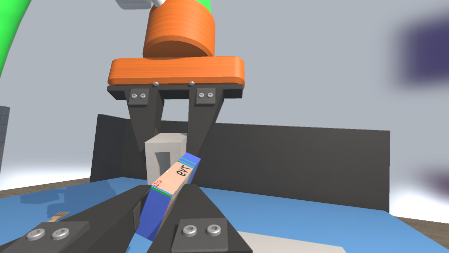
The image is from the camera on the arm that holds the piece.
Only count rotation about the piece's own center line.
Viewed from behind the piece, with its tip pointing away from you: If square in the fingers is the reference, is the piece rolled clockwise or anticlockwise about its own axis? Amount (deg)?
Clockwise, 24°
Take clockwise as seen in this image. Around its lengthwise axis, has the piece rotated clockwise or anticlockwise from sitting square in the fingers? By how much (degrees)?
Clockwise, 24°
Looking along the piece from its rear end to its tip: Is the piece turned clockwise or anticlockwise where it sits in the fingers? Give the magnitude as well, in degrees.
Clockwise, 24°
